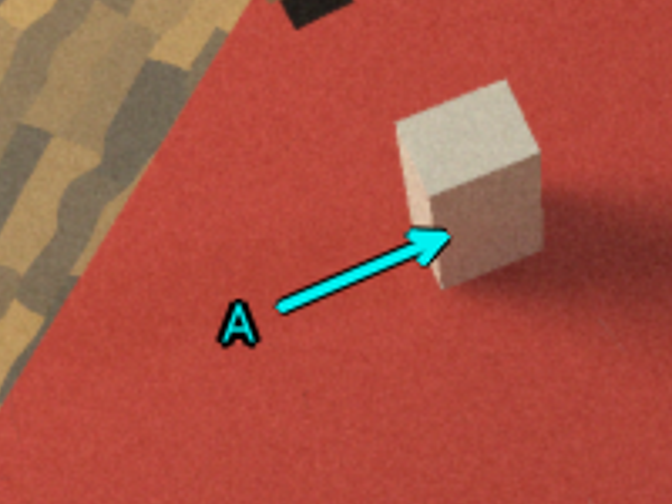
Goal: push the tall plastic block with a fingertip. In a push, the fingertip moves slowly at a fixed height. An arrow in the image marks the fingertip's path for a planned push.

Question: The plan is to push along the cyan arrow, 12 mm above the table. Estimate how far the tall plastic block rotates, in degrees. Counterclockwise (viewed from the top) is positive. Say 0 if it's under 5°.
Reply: 0
